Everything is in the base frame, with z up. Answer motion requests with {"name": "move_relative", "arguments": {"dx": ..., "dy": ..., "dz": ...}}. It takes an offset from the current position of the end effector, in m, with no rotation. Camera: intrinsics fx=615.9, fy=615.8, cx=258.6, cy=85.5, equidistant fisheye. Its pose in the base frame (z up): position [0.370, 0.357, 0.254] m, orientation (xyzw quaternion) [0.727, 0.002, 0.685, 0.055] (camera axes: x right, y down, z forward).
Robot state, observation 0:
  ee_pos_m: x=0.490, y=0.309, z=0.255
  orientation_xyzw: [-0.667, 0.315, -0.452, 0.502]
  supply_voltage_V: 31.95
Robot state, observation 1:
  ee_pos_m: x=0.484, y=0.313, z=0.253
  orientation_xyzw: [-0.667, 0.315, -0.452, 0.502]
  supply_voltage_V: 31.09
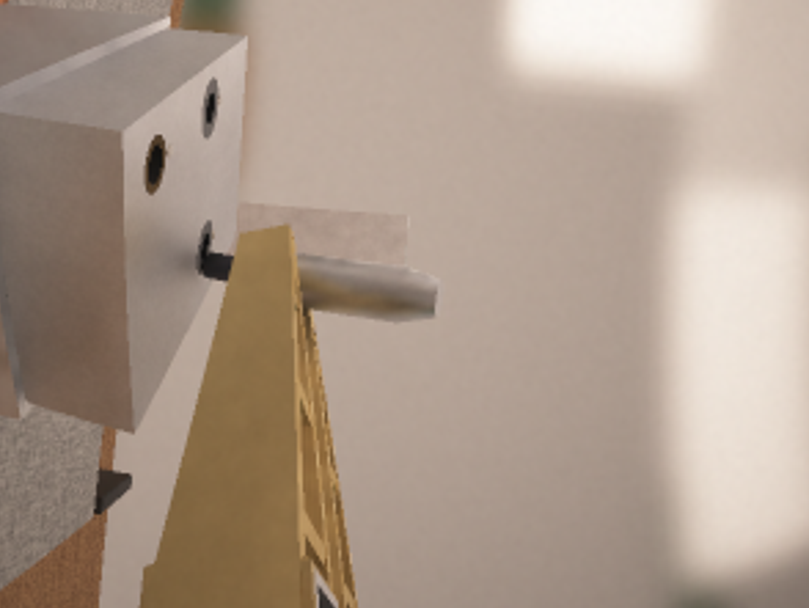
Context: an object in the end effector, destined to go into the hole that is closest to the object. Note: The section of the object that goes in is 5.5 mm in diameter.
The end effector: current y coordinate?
0.313
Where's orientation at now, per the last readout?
[-0.667, 0.315, -0.452, 0.502]
